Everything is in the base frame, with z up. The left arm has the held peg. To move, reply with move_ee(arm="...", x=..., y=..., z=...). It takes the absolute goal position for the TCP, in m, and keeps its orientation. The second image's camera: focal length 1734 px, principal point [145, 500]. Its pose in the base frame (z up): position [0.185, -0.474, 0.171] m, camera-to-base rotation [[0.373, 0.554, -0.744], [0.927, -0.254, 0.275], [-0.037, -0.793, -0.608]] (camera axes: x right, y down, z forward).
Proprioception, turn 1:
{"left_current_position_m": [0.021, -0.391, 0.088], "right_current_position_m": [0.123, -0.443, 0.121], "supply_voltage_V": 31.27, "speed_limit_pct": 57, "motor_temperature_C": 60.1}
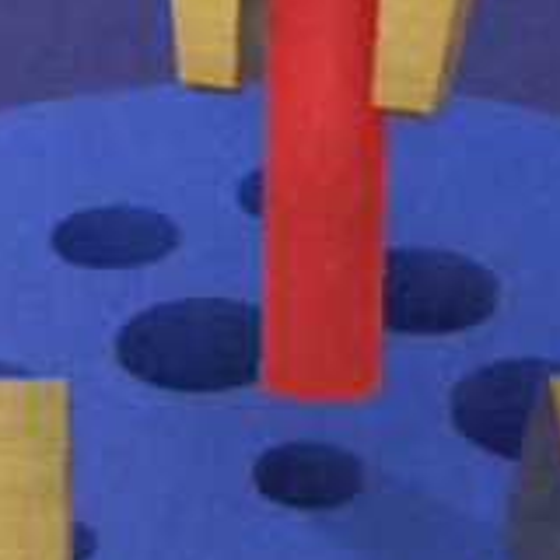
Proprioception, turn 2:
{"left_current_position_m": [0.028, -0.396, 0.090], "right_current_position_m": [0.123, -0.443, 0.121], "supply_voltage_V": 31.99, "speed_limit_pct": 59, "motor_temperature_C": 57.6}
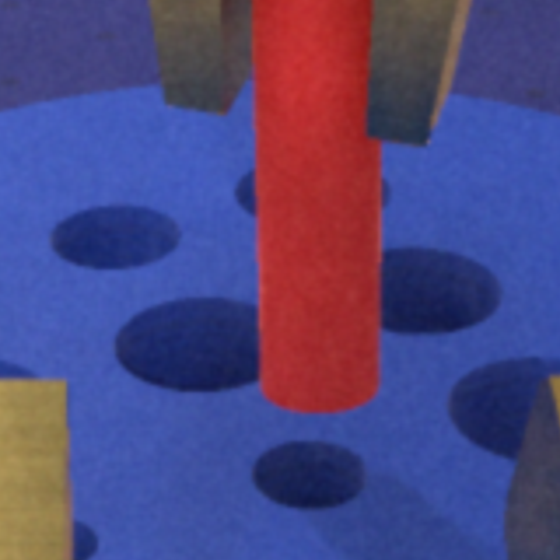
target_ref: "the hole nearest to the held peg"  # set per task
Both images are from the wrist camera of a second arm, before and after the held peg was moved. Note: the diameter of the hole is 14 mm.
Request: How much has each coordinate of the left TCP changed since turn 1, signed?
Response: [0.007, -0.005, 0.002]
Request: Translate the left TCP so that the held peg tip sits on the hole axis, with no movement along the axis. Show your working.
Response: Now at [0.028, -0.396, 0.090]
Move by [0.002, -0.002, 0.000]
x: 0.028 + 0.002 = 0.030
y: -0.396 - 0.002 = -0.398
z: 0.090 + 0.000 = 0.090
So: move_ee(arm="left", x=0.030, y=-0.398, z=0.090)
